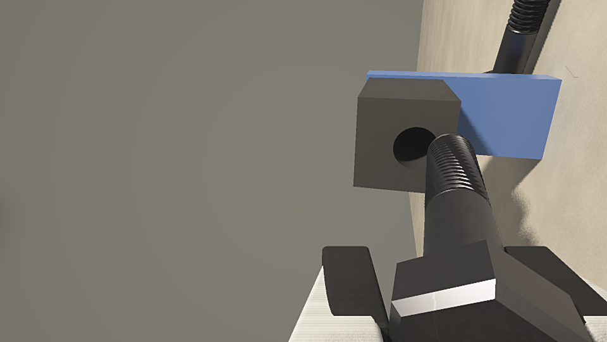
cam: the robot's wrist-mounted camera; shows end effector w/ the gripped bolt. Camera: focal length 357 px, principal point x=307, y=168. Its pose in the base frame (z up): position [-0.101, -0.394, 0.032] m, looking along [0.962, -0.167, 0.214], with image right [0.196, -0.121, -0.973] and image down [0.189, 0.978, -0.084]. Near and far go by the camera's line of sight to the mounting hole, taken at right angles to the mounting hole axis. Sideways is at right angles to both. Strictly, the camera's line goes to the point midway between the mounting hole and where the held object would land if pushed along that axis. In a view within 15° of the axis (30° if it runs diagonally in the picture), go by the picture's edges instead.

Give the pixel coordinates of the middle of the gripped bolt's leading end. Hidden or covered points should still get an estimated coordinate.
x=449, y=153
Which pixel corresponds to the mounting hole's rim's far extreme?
x=421, y=168
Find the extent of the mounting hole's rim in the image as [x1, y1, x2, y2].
[393, 127, 438, 168]
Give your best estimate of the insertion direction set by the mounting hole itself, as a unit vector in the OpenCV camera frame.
[0.23, -0.35, 0.91]
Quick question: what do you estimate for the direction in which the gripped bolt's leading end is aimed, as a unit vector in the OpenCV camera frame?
[0.31, -0.37, 0.88]
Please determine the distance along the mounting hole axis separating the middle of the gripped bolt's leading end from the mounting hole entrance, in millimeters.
2.1 mm
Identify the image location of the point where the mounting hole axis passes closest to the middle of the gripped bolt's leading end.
x=415, y=150
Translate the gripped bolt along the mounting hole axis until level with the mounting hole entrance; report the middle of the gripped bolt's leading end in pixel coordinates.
x=449, y=151
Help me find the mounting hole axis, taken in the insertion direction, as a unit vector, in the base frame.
[0.85, -0.53, 0.00]
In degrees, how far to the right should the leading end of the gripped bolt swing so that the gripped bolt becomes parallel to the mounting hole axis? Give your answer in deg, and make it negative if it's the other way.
-5
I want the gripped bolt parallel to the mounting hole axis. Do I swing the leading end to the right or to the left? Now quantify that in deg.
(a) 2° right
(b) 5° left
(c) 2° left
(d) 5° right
b
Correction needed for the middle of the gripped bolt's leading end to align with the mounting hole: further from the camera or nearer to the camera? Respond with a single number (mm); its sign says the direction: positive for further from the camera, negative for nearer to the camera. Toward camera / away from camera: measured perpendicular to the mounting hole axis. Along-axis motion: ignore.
-4.5
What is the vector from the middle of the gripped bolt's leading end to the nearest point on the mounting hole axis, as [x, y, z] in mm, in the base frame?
[-0.1, -0.2, 11.9]
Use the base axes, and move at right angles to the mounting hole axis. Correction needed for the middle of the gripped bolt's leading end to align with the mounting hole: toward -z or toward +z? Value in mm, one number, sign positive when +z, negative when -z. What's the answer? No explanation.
+11.9
